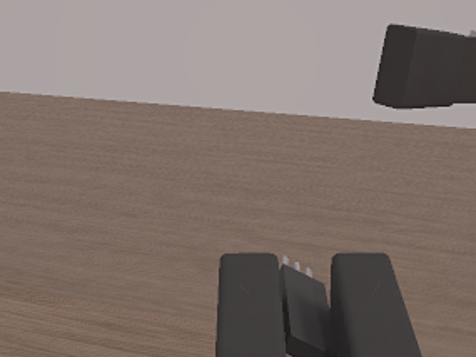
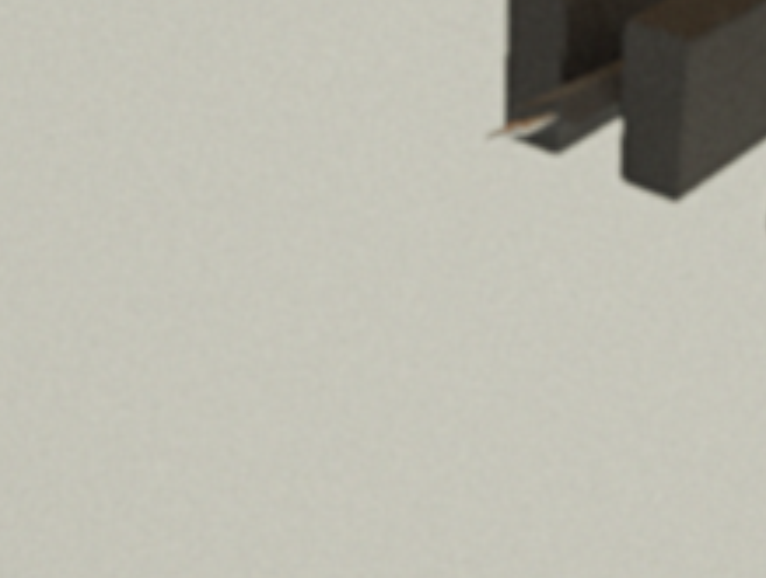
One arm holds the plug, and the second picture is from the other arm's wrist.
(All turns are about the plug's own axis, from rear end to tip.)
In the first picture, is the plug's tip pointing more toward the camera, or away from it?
away
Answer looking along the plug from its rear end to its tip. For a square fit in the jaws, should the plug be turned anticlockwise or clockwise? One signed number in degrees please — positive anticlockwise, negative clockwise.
28
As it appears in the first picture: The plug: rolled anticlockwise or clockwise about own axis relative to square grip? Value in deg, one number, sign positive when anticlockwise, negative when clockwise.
-28
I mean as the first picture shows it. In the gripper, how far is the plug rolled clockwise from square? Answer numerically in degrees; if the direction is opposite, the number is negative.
28
